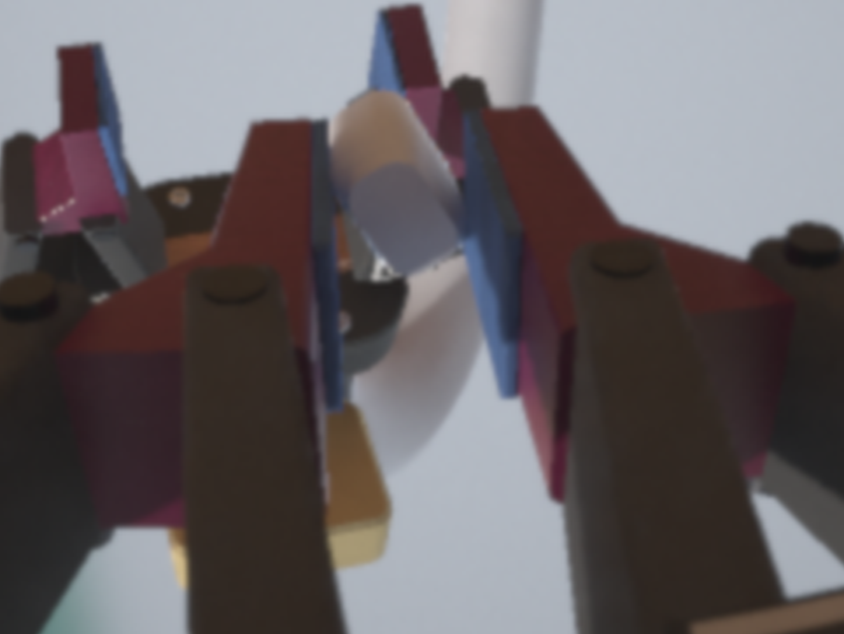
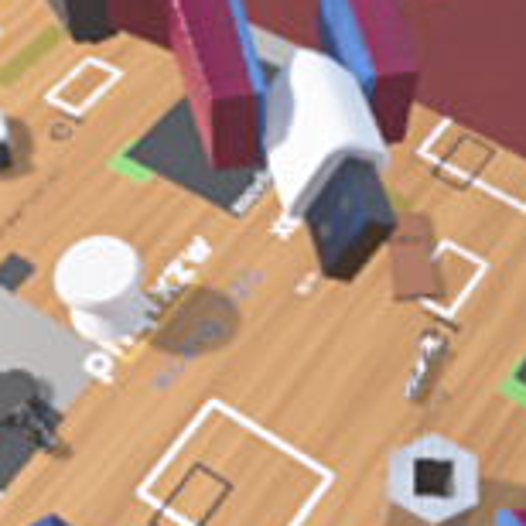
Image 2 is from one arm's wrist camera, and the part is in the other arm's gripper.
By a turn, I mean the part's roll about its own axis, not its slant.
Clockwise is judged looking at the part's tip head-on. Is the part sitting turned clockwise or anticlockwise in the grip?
Clockwise

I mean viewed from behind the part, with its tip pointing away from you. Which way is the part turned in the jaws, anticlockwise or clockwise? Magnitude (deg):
30° anticlockwise

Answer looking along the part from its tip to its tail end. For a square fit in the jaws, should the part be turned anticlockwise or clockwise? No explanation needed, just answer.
Anticlockwise

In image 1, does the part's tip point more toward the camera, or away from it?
Away
